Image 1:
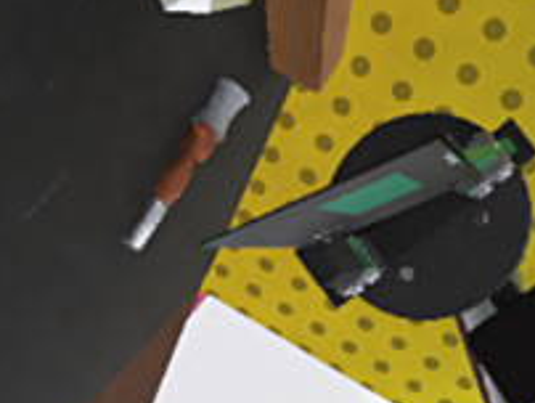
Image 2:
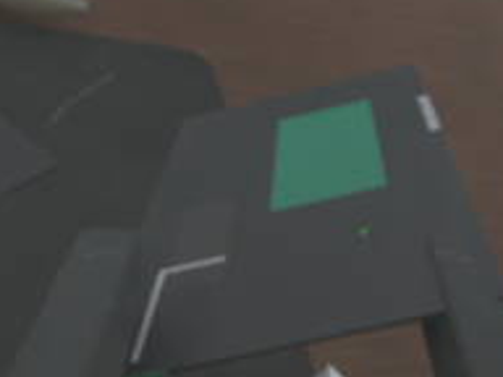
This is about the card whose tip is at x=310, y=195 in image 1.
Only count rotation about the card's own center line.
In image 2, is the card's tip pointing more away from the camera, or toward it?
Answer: Away
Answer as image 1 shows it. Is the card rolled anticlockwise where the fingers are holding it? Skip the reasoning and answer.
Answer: No
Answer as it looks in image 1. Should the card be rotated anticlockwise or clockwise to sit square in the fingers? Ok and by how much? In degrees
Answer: 16 degrees anticlockwise
